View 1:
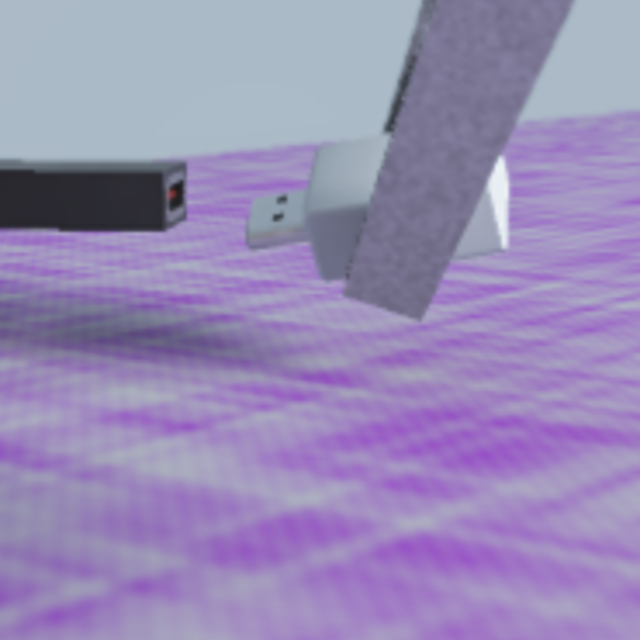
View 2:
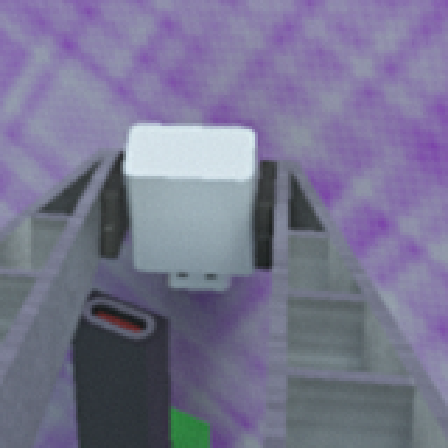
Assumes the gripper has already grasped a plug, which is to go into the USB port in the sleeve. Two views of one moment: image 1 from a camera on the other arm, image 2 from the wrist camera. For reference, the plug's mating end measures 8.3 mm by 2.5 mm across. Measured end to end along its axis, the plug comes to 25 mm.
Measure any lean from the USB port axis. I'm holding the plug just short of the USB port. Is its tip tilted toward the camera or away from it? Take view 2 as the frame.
Away from the camera.
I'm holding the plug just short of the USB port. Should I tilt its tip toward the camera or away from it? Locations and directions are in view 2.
Toward the camera.
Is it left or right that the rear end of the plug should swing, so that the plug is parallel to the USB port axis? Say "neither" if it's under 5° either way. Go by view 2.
neither
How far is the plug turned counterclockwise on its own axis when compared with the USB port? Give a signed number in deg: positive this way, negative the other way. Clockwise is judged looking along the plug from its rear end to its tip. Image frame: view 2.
23
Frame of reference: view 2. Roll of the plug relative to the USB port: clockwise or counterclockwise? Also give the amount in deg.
23° counterclockwise
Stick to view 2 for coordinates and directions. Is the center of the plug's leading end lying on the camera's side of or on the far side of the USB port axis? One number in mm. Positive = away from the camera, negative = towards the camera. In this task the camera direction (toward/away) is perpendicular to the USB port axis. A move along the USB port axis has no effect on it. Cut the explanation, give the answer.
-4.6
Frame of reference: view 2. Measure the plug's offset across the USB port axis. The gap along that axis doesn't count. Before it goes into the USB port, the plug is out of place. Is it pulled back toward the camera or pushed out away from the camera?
Pulled back
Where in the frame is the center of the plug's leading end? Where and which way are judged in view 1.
[251, 224]
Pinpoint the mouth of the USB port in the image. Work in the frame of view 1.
[175, 196]
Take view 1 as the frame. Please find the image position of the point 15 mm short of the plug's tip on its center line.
[396, 199]
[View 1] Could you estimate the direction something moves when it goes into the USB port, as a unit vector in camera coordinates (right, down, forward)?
[-0.99, -0.01, 0.17]
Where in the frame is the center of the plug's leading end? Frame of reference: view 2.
[198, 282]
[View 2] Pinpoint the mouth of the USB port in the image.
[118, 317]
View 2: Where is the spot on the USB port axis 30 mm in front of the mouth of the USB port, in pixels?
[110, 140]
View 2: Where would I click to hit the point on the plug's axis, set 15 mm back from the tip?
[193, 208]
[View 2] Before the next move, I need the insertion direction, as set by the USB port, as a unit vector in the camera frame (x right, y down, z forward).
[0.03, 0.87, 0.48]
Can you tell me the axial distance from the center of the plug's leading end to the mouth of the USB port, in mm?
10.3
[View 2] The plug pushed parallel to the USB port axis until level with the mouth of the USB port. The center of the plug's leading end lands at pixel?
[199, 340]
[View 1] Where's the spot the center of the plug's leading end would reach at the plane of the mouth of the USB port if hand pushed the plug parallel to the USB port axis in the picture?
[152, 222]
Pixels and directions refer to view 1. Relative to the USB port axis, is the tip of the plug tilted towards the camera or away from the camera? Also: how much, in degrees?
4° away
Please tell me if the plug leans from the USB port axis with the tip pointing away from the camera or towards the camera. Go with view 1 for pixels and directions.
Away
